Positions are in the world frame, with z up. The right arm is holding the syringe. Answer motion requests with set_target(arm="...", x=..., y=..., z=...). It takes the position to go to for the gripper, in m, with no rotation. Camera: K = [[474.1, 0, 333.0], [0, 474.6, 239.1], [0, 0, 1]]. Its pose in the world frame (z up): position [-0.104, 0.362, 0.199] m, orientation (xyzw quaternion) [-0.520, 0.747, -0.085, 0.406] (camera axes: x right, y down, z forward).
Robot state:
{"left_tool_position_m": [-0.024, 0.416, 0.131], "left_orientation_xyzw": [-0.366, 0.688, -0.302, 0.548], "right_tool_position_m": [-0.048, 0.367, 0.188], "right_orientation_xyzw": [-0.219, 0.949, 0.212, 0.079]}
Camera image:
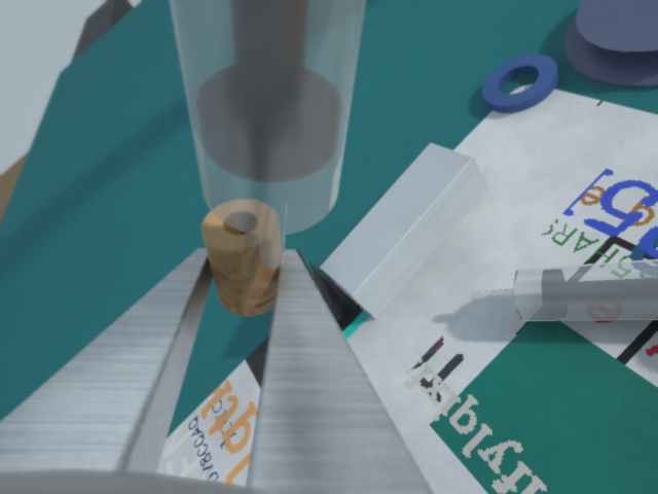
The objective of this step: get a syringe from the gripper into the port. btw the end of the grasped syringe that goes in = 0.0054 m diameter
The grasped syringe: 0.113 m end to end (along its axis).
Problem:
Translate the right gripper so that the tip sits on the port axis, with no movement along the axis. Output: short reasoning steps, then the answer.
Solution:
Now at [-0.048, 0.367, 0.188]
Move by [0.014, 0.006, 0.004]
x: -0.048 + 0.014 = -0.034
y: 0.367 + 0.006 = 0.373
z: 0.188 + 0.004 = 0.192
Answer: set_target(arm="right", x=-0.034, y=0.373, z=0.192)
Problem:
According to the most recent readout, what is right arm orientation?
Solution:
[-0.219, 0.949, 0.212, 0.079]
